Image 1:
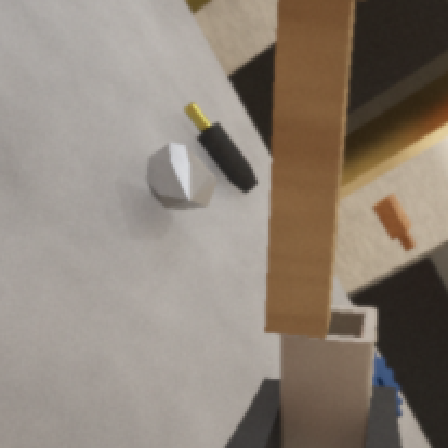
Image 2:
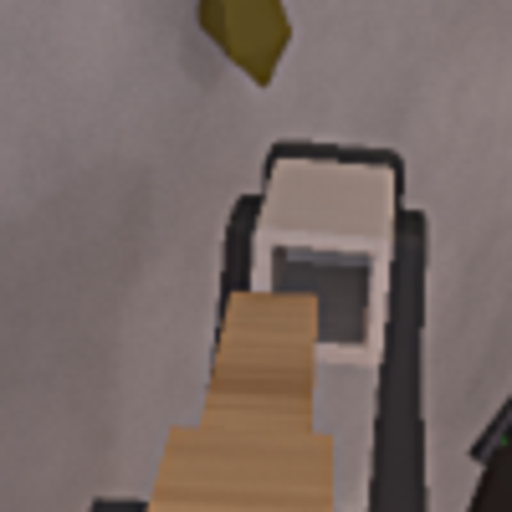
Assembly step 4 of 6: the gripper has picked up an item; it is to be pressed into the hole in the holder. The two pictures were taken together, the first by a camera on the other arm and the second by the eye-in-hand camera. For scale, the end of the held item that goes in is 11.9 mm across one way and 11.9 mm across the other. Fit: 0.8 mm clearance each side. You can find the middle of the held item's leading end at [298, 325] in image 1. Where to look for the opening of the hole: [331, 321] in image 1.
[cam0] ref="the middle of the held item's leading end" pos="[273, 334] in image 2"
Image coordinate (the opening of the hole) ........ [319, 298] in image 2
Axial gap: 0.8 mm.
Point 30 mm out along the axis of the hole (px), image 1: [335, 176]
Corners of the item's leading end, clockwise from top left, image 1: [273, 314], [330, 319], [325, 338], [264, 332]
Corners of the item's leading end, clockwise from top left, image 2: [231, 290], [318, 295], [314, 378], [228, 373]
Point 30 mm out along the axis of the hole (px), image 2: [305, 382]
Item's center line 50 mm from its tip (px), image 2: [255, 465]
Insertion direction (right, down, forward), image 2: [-0.02, -0.46, 0.89]
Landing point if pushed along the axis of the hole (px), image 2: [273, 332]
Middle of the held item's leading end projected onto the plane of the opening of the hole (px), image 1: [298, 329]
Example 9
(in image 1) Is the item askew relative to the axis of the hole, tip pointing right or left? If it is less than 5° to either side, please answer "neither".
neither
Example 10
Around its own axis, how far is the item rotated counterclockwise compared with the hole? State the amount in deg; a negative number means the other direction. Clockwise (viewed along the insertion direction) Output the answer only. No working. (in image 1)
+1.0
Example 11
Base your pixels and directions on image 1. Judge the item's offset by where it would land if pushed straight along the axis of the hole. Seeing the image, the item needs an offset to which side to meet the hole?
The right
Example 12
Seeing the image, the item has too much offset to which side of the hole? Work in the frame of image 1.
The left
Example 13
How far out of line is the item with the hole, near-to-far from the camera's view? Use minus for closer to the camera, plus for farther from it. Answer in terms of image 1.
-5 mm
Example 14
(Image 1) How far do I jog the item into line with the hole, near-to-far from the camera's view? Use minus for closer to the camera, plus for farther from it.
+5 mm
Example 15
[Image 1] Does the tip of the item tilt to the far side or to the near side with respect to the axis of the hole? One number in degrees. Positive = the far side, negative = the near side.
-4.3
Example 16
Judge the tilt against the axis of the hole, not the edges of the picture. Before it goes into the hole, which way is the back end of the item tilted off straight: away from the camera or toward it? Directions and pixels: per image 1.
The back end is tilted 4.3° away from the camera.
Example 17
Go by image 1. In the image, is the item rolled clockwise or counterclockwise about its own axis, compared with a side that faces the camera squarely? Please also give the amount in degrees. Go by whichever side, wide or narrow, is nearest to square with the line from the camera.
Clockwise, 5.6°
